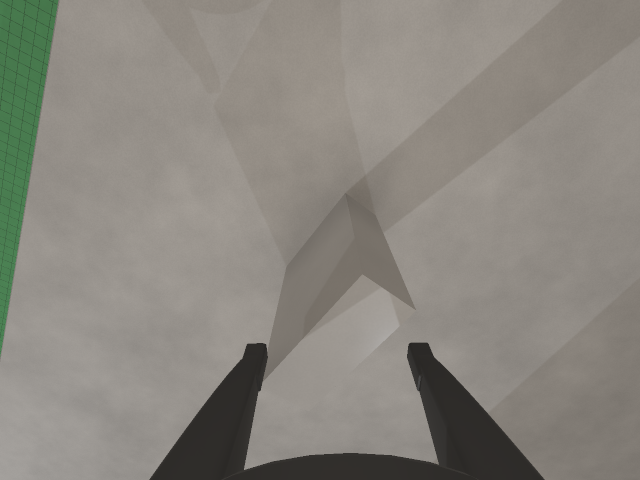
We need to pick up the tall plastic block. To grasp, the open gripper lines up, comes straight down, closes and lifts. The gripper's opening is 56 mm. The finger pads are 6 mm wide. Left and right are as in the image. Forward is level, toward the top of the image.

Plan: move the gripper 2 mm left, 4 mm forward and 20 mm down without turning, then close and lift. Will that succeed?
Yes.

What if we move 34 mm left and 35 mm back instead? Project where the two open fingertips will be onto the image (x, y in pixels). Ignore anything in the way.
(197, 410) and (322, 410)

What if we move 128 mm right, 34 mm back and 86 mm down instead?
(476, 300) and (559, 299)
